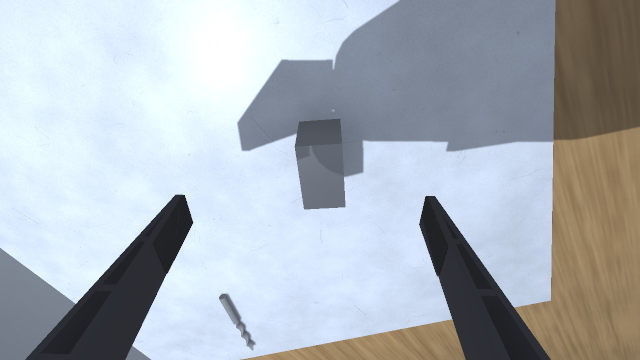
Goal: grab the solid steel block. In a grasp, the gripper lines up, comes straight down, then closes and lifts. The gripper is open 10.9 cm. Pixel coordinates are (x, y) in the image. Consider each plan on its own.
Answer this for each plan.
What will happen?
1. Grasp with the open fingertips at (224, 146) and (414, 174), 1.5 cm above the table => It's held firmly, and lifts cleanly.
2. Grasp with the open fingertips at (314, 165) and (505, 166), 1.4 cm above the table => A finger hits the solid steel block on the way in.
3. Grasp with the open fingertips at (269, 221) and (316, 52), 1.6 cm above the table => It slips out as the fingers close.
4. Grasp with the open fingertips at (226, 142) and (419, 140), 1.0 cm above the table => It's held firmly, and lifts cleanly.
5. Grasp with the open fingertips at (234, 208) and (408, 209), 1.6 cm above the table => The fingers miss it, and close on air.
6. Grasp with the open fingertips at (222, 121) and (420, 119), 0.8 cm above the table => It's held firmly, and lifts cleanly.
